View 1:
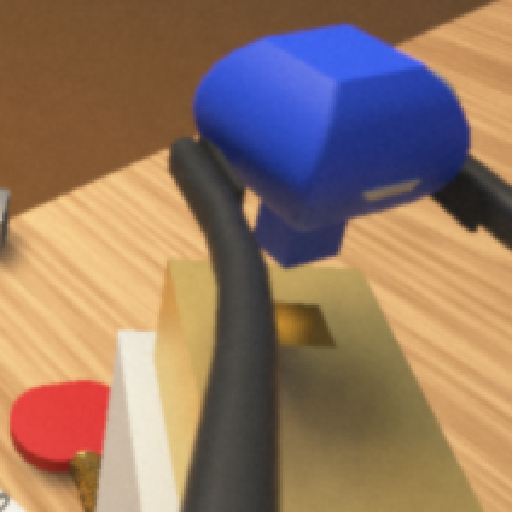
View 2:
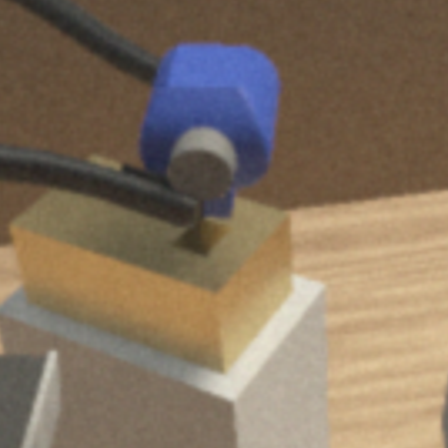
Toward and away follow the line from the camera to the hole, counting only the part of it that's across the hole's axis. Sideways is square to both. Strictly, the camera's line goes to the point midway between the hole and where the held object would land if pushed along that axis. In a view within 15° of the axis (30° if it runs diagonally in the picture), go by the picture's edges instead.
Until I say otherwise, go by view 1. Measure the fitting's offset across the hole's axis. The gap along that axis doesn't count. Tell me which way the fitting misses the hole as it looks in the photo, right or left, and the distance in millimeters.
Left, 2 millimeters
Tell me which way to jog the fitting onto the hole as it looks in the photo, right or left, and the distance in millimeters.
Right, 2 millimeters
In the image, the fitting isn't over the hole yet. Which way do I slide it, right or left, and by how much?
Right, 2 mm
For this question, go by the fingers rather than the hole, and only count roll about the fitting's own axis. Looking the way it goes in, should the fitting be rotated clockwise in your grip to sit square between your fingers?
Yes
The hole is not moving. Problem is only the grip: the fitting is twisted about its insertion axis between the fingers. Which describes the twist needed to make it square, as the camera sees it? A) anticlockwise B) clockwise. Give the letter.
B
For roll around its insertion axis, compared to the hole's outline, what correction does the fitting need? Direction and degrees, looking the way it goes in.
Clockwise 25°
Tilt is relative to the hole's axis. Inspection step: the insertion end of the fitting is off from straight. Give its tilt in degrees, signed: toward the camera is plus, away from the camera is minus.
3°
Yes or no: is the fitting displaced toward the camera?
No
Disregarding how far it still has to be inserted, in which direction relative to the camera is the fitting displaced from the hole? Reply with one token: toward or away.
away
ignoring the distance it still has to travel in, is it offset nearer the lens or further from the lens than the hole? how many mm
further from the lens, 4 mm
